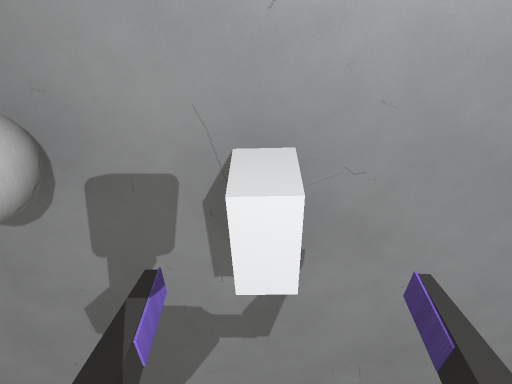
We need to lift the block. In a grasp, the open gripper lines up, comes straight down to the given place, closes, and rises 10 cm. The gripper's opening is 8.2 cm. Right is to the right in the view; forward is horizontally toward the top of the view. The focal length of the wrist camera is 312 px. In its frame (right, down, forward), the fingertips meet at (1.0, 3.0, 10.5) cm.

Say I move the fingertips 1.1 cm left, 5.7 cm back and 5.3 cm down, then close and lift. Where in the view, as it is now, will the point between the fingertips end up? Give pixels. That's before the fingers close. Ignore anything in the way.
(255, 271)

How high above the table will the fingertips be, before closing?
1.1 cm

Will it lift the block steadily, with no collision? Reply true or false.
false

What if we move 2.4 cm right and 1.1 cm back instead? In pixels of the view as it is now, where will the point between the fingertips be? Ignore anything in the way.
(352, 301)

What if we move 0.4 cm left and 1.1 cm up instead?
(276, 310)

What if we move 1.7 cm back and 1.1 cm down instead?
(281, 285)

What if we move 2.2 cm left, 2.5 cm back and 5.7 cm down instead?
(234, 225)

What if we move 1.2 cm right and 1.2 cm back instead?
(318, 303)

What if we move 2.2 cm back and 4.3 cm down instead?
(277, 239)
